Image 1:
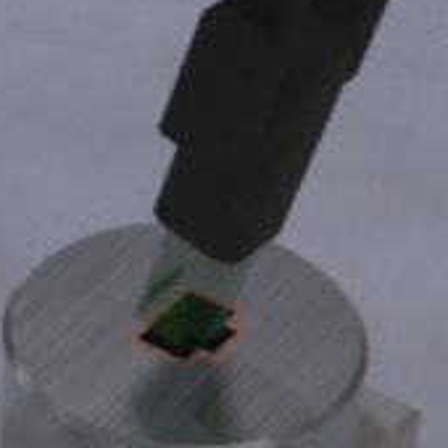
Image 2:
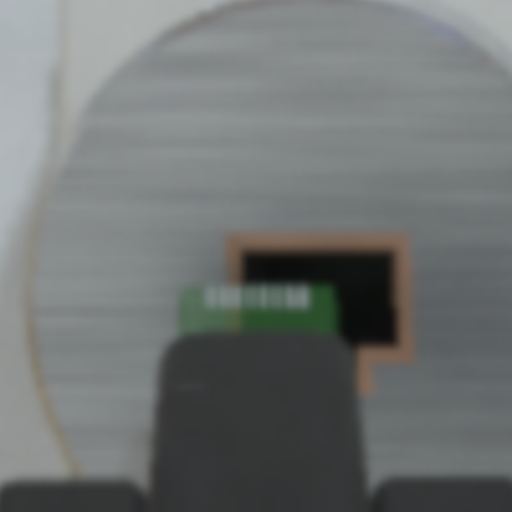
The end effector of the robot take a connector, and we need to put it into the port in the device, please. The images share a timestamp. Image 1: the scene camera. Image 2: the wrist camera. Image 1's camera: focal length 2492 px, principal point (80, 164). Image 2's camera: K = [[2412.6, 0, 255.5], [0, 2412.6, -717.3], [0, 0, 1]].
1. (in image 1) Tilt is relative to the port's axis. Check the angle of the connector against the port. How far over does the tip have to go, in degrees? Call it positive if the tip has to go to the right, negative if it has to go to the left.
+14°
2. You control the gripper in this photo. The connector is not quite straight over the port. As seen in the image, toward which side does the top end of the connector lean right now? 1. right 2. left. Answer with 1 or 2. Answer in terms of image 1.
1
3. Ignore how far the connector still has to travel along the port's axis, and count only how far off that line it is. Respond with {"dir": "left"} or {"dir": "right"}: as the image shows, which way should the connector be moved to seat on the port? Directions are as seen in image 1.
{"dir": "right"}
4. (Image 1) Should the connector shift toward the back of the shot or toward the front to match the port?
Toward the back
